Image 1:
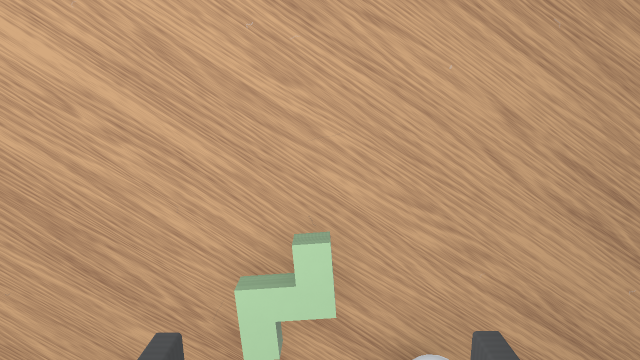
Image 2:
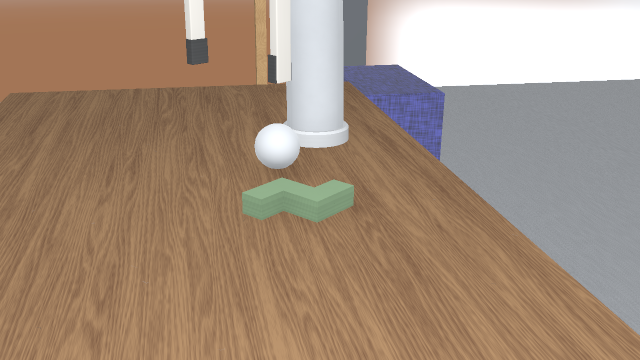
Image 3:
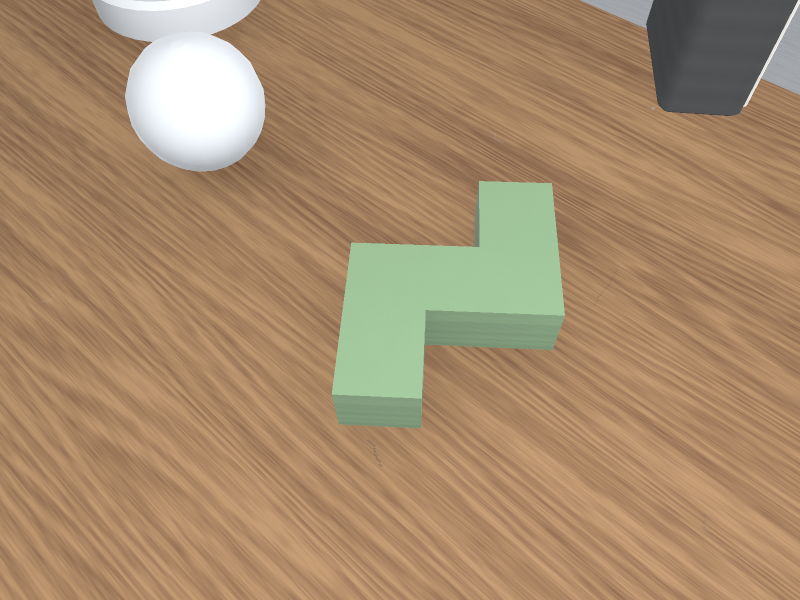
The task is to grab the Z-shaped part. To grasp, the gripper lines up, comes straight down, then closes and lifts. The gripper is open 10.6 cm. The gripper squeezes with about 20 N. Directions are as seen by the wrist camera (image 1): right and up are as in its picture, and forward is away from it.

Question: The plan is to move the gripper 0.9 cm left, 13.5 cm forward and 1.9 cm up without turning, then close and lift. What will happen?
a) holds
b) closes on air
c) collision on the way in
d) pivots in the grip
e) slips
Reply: a

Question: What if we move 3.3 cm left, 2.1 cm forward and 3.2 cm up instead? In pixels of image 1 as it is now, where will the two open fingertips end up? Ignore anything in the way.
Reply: (124, 257) and (373, 255)

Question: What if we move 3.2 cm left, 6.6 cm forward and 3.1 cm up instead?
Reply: (168, 242) and (362, 240)

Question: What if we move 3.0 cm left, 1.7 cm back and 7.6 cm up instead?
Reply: (74, 147) and (398, 143)
